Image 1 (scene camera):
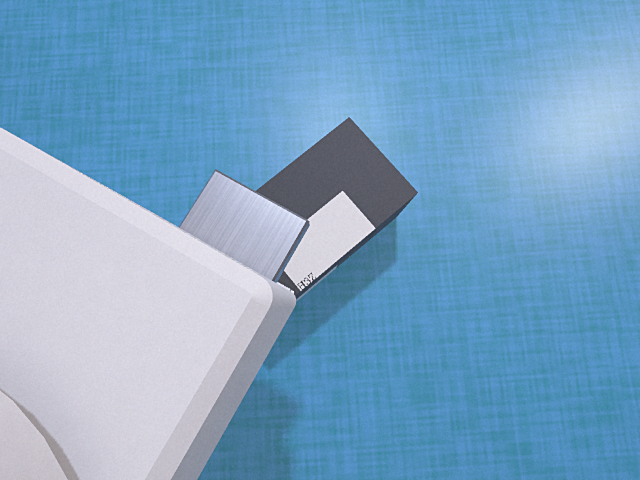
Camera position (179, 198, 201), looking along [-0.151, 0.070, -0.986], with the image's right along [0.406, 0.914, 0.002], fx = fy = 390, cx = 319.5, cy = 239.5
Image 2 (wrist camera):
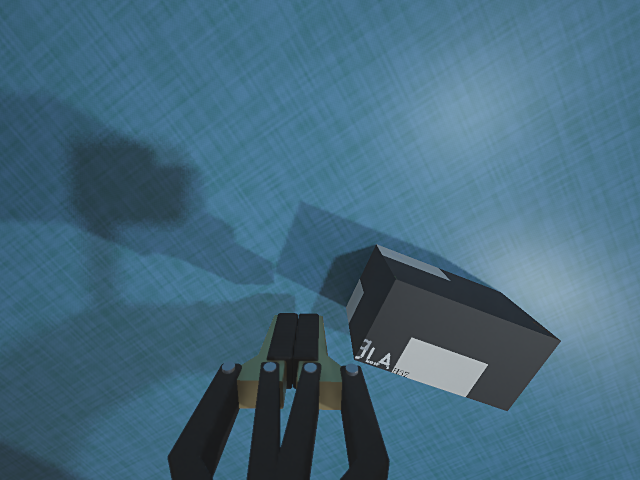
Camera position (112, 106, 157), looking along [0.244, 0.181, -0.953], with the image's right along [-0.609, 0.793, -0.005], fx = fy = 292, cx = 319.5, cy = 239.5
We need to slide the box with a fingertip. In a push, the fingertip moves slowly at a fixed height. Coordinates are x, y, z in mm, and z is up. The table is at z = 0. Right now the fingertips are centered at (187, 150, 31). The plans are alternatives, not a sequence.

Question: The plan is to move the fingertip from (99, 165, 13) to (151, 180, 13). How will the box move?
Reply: It slides, and turns counterclockwise by about 30° (seen from above).

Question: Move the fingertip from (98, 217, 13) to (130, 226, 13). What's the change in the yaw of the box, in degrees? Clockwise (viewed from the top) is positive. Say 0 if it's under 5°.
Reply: 20

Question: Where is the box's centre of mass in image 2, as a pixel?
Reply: (437, 321)

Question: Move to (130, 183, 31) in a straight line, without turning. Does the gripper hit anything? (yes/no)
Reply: yes

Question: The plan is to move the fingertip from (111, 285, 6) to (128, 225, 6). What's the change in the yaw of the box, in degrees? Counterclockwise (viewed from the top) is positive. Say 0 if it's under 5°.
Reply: 16

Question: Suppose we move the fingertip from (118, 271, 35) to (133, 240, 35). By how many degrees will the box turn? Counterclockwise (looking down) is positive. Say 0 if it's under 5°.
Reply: 0

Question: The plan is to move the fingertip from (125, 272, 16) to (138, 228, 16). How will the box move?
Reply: It slides along with almost no turn.

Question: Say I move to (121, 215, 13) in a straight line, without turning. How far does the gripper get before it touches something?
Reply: About 13 mm

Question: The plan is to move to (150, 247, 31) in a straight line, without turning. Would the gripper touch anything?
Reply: Yes

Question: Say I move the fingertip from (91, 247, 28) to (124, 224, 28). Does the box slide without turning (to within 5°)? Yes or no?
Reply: No
